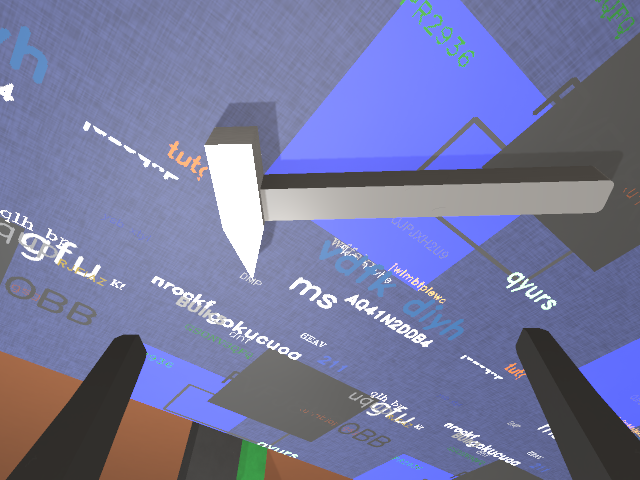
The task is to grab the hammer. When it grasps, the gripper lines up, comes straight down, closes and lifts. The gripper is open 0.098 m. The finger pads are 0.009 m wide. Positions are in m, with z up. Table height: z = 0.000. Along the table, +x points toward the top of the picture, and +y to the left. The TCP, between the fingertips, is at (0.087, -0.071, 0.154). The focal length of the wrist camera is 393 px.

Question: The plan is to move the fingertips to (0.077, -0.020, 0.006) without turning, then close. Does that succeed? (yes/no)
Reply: yes

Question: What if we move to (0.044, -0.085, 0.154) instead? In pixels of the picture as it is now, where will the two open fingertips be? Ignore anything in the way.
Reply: (222, 426) and (522, 423)

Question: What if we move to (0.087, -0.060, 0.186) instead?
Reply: (30, 472) and (527, 467)
